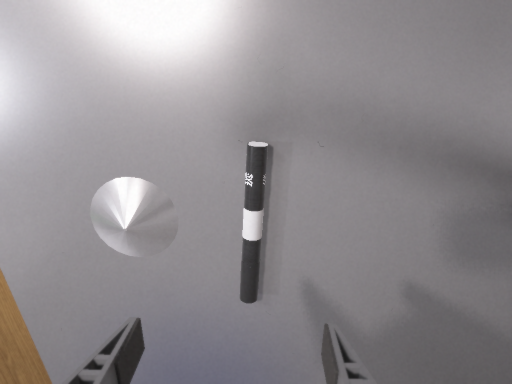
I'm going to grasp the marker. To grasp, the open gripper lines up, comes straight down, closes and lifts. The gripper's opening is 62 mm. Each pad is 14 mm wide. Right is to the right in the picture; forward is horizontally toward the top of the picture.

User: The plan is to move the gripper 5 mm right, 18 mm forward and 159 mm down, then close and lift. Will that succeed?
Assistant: Yes.

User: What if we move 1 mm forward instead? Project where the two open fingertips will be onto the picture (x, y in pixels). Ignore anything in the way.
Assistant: [142, 329] and [322, 335]

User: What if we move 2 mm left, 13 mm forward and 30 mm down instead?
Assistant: [160, 252] and [309, 256]

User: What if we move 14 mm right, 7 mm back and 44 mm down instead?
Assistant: [206, 275] and [337, 279]

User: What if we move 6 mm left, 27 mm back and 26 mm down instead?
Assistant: [157, 334] and [295, 338]

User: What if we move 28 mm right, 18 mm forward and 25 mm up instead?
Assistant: [209, 355] and [457, 363]

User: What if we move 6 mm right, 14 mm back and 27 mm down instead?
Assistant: [182, 311] and [325, 316]

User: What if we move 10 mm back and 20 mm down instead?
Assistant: [162, 315] and [313, 320]
